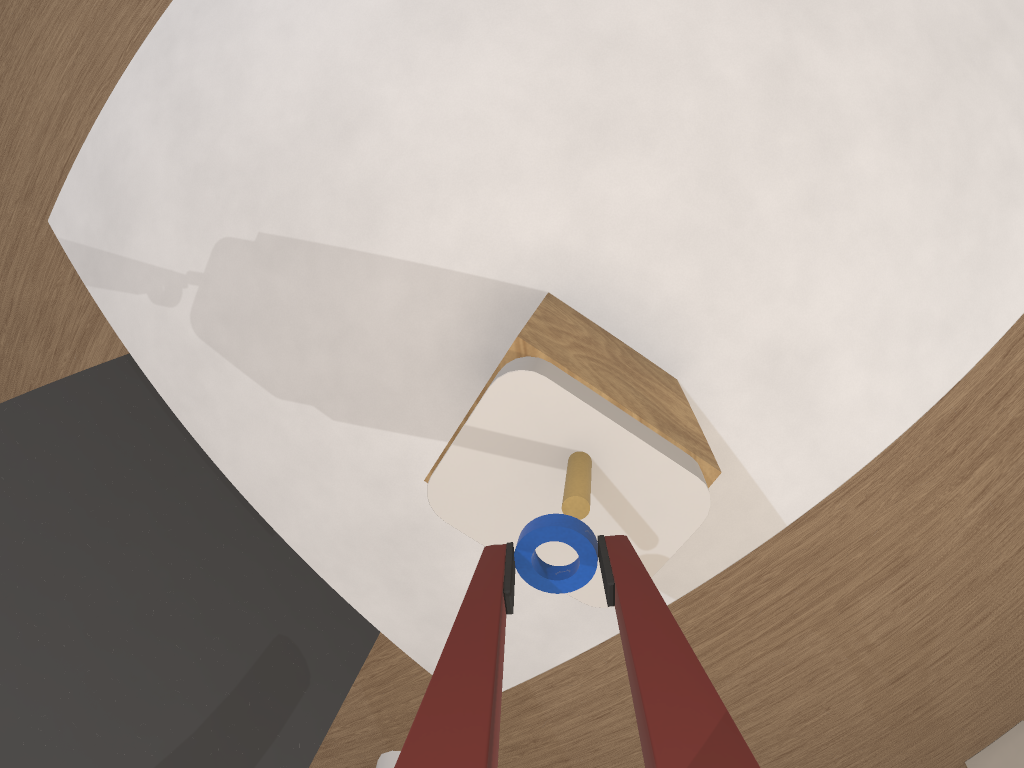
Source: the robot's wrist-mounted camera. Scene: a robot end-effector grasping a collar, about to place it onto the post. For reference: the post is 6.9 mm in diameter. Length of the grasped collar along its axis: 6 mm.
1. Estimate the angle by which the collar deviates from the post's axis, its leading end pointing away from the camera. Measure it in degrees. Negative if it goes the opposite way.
1
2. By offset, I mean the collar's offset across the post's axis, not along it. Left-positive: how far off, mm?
3.2 mm
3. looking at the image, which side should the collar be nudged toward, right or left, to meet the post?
right
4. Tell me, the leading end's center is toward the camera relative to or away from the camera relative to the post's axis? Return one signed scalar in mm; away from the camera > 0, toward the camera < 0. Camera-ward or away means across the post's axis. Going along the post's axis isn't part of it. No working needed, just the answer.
7.2
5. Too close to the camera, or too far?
Too far.
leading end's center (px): (557, 547)
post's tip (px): (575, 508)
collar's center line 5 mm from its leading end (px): (555, 559)
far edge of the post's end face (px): (574, 520)
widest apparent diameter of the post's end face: 28 px
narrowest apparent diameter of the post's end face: 24 px
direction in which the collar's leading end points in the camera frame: [0.16, -0.25, 0.95]
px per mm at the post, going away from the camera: 3.6
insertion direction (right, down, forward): [0.14, -0.27, 0.95]
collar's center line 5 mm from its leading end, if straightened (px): (556, 559)
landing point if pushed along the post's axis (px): (560, 531)
